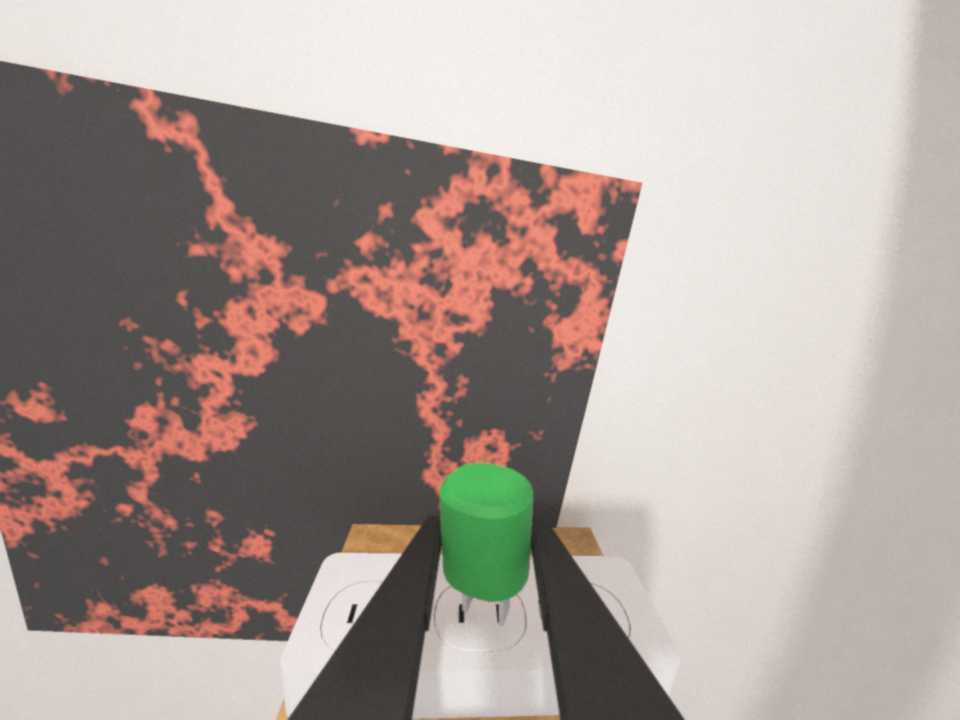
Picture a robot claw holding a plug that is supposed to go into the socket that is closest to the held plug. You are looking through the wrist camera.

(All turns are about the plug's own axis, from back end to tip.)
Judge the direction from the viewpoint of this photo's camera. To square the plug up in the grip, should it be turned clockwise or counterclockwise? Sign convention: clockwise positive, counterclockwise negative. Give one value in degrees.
-22

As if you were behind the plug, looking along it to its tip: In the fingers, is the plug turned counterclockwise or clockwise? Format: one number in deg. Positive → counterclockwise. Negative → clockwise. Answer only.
-22
